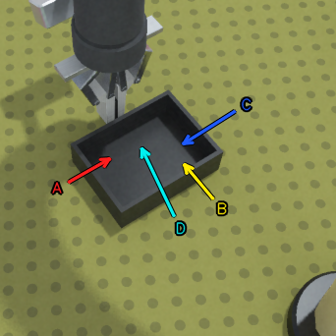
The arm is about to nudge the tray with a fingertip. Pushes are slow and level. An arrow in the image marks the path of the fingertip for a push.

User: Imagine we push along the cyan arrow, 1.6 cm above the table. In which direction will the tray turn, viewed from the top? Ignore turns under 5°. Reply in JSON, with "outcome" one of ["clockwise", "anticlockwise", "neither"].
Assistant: {"outcome": "neither"}

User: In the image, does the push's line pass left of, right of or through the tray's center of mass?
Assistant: Through it

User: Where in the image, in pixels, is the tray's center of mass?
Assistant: (145, 159)

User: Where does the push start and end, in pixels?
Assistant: From (173, 215) to (141, 148)
